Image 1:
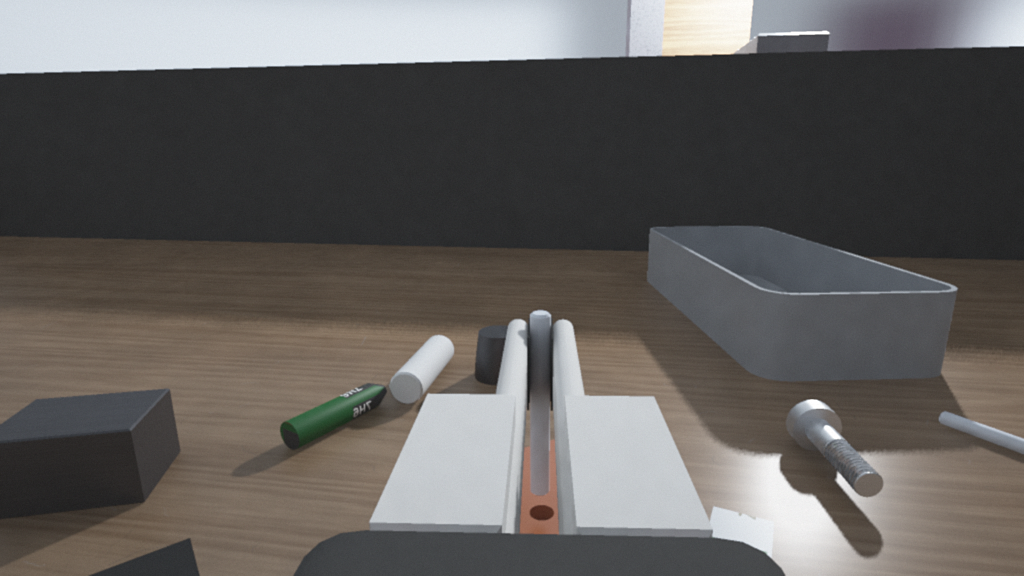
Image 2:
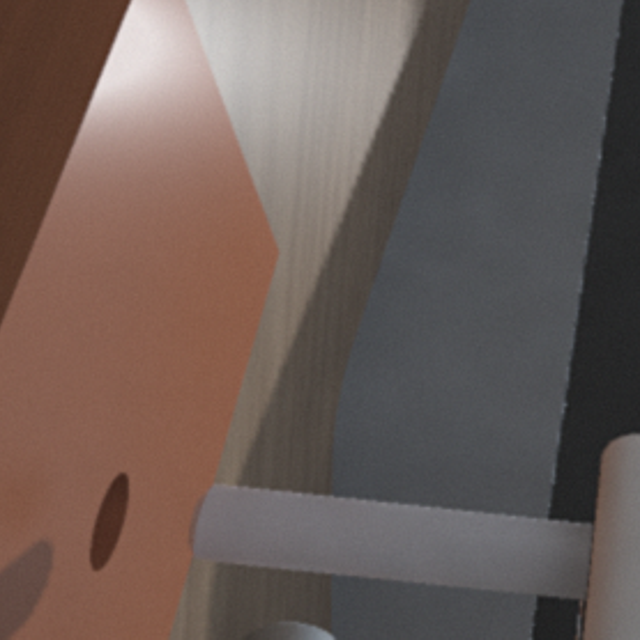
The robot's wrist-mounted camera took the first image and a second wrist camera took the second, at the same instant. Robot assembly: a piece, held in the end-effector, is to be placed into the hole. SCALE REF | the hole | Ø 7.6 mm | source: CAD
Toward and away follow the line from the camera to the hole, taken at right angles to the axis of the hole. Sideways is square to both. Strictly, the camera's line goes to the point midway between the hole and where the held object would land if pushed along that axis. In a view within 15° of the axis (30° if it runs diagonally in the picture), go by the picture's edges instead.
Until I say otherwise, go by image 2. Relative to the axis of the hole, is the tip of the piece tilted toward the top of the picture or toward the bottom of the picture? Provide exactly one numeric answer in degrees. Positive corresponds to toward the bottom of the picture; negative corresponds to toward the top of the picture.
0
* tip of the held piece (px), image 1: [539, 491]
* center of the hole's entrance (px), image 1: [541, 512]
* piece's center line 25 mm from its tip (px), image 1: [540, 416]
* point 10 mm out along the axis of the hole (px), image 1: [541, 483]
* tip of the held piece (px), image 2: [197, 520]
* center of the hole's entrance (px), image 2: [110, 521]
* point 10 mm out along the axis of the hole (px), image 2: [234, 534]
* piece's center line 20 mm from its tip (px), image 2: [442, 546]
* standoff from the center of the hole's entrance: 6.9 mm
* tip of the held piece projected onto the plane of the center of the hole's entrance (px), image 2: [112, 511]
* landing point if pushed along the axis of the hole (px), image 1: [539, 511]
